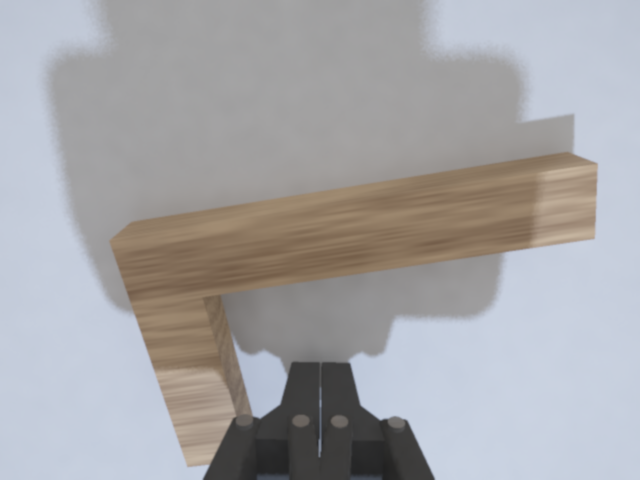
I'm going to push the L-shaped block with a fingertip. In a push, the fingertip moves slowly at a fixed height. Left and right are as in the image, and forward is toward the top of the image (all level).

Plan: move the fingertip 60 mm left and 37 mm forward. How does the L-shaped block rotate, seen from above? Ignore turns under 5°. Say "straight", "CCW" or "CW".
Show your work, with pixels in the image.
The push goes from [320, 388] to [128, 289].
In the image, it goes mostly left.
The center of mass is at [297, 279].
The push's line passes below the center of mass.
Pushing left, below the center of mass, turns it clockwise.
Answer: CW

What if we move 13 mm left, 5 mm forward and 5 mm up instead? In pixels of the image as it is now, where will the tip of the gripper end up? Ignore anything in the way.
[281, 383]

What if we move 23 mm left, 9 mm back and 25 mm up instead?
[243, 467]
